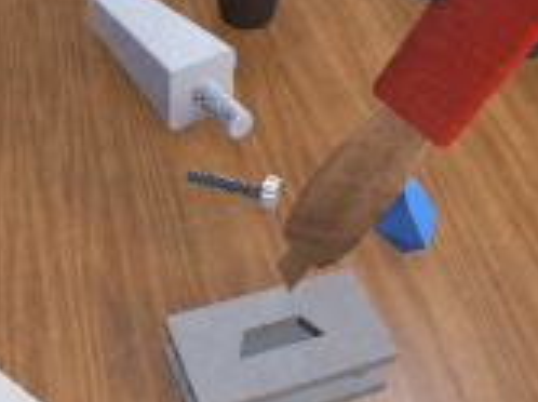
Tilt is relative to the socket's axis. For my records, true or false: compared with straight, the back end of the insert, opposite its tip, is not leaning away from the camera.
True
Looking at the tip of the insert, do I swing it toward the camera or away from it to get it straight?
Toward
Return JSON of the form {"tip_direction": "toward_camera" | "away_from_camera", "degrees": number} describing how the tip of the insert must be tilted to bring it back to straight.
{"tip_direction": "toward_camera", "degrees": 3}
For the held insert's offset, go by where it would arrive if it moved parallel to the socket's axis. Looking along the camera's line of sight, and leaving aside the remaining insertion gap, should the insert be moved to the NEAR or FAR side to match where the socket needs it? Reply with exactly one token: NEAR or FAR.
NEAR
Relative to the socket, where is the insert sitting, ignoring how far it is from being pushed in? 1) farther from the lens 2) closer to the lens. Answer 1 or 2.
1
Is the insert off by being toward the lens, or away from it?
Away from the lens, 19.1 mm.
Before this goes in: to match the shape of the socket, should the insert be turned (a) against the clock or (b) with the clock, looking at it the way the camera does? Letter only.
b
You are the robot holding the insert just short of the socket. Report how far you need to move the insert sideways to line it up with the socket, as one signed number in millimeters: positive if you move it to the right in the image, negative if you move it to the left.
-2.1 mm
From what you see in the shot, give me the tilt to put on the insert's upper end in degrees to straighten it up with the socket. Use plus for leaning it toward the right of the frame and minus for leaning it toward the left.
-19°
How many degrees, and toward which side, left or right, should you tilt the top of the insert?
19 degrees, left
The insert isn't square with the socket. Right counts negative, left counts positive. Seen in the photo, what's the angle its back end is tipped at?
-19°
